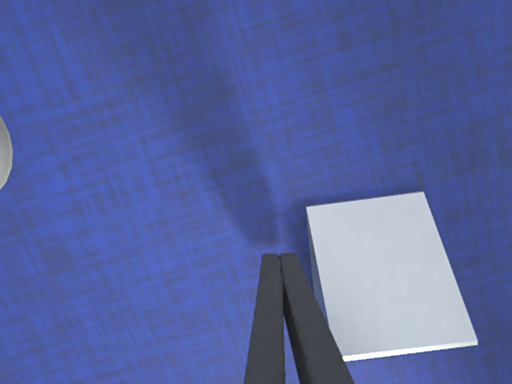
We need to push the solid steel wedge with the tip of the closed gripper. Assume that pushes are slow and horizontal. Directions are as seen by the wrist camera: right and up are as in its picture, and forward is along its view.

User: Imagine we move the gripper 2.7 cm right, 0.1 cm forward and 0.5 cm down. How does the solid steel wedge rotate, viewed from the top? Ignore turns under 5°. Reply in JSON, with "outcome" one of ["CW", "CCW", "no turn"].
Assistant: {"outcome": "no turn"}

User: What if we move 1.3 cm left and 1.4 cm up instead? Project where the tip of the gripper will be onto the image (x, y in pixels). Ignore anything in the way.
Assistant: [251, 243]

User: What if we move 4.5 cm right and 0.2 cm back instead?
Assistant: [373, 272]
